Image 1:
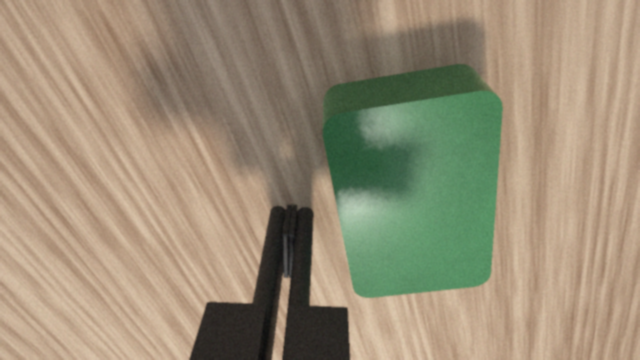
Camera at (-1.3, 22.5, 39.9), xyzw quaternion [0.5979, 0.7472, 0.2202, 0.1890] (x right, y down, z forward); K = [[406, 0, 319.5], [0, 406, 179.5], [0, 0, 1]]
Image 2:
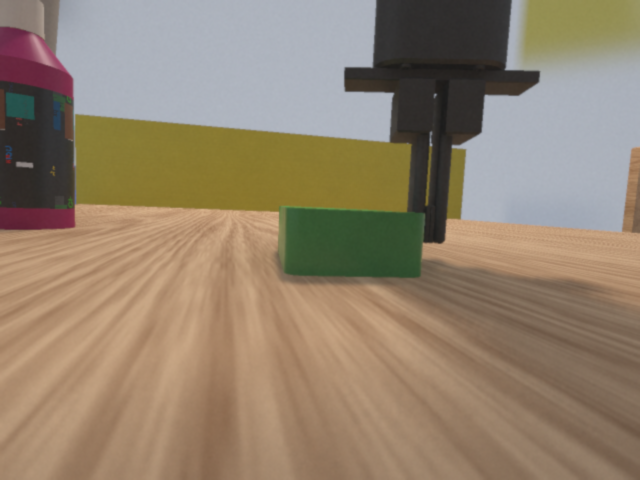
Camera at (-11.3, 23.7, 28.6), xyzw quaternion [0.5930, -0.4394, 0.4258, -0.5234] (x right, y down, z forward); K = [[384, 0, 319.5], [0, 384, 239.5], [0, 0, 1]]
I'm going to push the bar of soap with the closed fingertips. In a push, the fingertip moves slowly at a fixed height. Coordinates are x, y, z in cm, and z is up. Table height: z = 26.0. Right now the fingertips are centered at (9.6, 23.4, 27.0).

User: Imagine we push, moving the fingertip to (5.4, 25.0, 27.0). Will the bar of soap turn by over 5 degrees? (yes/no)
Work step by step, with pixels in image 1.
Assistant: The push goes from (292, 225) to (355, 145).
In image 1, it goes mostly up.
The center of mass is at (410, 192). Projected to the push's height, it's at (409, 188).
The push's line passes left of the center of mass.
Pushing up, left of the center of mass, turns it clockwise.
Answer: yes
